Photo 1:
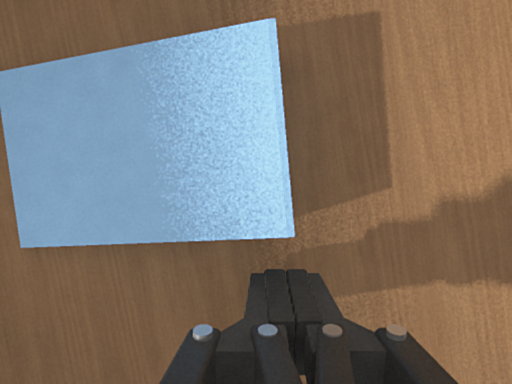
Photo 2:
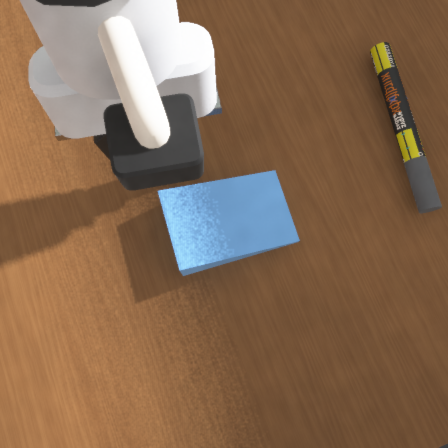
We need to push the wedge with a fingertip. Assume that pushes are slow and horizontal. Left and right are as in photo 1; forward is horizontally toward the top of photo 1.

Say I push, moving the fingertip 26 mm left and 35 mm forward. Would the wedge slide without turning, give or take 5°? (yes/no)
yes
